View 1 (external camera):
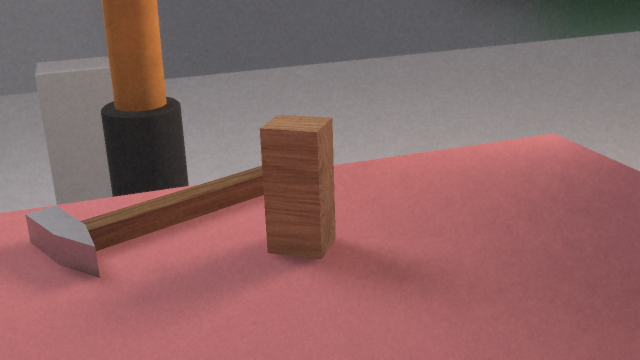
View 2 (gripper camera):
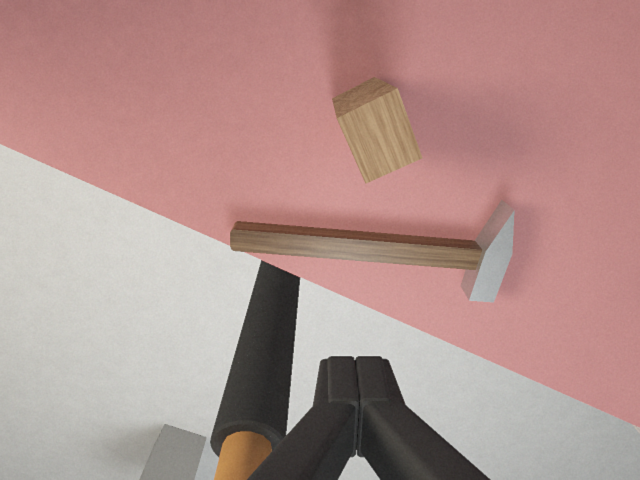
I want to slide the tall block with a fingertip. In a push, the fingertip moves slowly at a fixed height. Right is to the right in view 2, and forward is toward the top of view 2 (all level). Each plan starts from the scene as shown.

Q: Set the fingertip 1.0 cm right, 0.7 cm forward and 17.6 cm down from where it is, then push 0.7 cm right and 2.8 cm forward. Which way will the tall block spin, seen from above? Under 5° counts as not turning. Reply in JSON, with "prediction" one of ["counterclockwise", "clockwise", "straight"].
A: {"prediction": "straight"}

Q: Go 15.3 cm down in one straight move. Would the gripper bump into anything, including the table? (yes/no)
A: no

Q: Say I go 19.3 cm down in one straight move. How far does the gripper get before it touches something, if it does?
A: All the way
